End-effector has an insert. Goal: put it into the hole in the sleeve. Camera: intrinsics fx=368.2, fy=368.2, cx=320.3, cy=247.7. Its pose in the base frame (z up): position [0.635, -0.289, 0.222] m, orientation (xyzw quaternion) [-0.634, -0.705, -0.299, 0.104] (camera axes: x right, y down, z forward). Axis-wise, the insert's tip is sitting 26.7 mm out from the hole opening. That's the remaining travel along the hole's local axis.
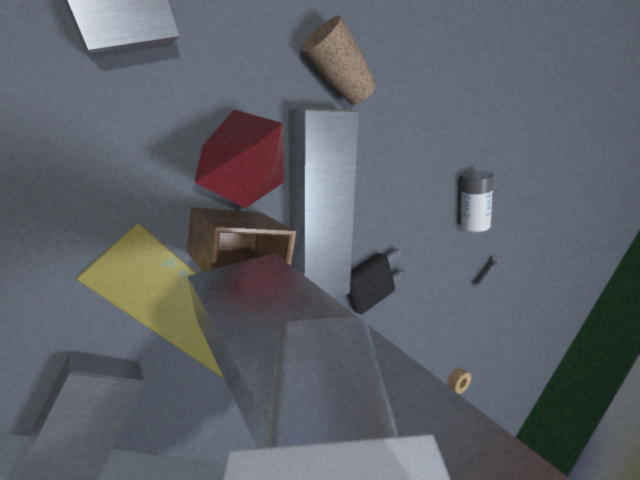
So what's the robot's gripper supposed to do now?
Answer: Tilt the insert's rear end 2° right, pivoting on its tip. Roll it 16° clockwise, as seen from its rear end. Shift the insert 20 mm right and 2 mm up in the image. Then push it straight in.
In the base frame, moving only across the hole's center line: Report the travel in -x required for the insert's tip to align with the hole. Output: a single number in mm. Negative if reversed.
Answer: 6
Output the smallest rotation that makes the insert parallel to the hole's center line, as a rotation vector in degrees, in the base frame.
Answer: [-2, 0, 0]
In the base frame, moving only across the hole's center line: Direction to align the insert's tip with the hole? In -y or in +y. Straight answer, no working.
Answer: +y
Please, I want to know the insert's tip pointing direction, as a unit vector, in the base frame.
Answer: [0.00, 0.04, -1.00]
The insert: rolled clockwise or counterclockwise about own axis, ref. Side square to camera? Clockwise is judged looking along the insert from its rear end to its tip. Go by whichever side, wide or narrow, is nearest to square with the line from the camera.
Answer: clockwise
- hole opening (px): (255, 255)
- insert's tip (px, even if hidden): (236, 285)
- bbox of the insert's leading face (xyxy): [190, 255, 276, 317]
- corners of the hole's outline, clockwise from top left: (220, 233), (291, 235), (284, 274), (215, 275)
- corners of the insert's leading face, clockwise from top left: (190, 276), (271, 255), (276, 293), (198, 317)
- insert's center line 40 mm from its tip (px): (270, 327)
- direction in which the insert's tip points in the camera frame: [-0.49, -0.29, 0.82]
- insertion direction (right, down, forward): [-0.53, -0.29, 0.80]
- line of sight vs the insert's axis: 28°
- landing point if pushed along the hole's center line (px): (218, 265)
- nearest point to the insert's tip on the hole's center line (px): (276, 272)
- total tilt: 2°
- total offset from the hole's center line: 20 mm
